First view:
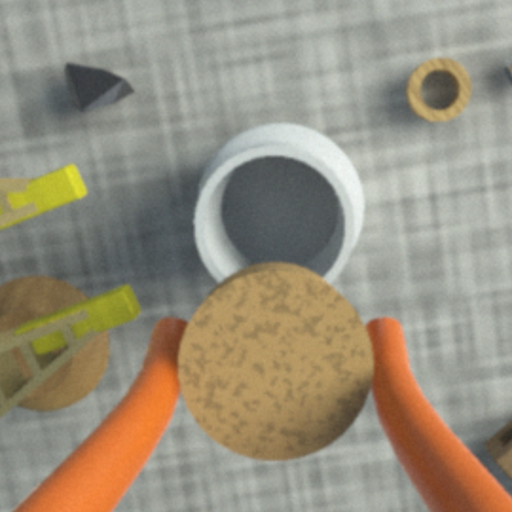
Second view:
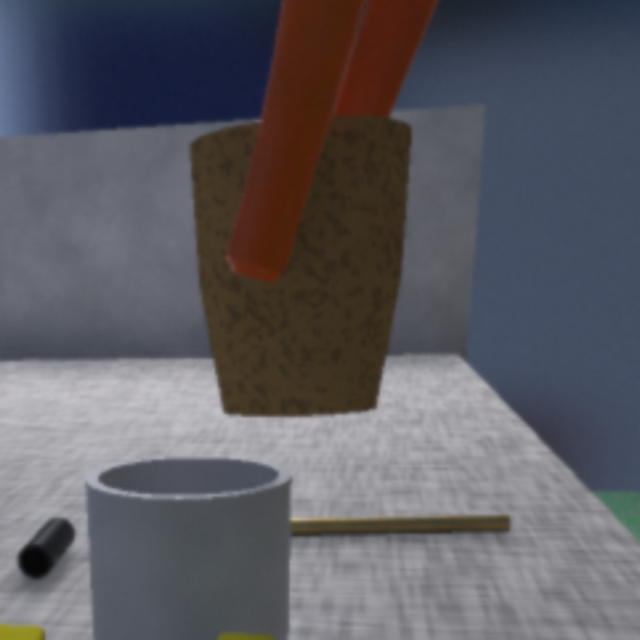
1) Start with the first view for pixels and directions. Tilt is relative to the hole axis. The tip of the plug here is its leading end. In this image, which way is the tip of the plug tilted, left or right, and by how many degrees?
Left, 3 degrees

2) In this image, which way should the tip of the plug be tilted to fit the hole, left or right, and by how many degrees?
Right, 3 degrees

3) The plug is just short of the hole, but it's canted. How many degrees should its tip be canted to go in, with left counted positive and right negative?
-3°

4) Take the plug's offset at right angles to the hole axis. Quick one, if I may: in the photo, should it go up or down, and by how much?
Up, 20.9 mm

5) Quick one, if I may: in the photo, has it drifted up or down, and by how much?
Down, 20.9 mm

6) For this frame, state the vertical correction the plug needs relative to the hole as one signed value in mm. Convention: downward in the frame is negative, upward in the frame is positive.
+20.9 mm

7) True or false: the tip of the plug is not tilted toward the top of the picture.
True

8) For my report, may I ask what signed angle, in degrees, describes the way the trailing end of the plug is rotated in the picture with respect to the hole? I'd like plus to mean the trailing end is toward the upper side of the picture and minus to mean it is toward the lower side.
+2°

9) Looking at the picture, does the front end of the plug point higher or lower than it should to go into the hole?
lower
